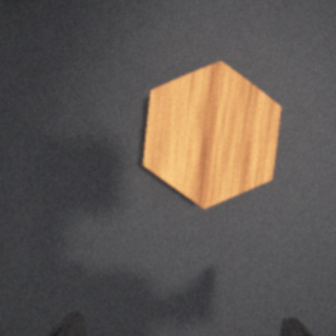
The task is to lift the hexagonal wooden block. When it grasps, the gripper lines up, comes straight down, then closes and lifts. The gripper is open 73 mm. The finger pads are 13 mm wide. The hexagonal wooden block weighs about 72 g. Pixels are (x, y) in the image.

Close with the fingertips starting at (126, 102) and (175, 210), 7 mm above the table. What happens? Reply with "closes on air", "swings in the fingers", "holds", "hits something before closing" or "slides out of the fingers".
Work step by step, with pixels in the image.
Way in: clear.
The fingers overlap it by 20 mm from their tips.
They meet a corner or a slope.
That's too steep for friction to hold.
Answer: slides out of the fingers
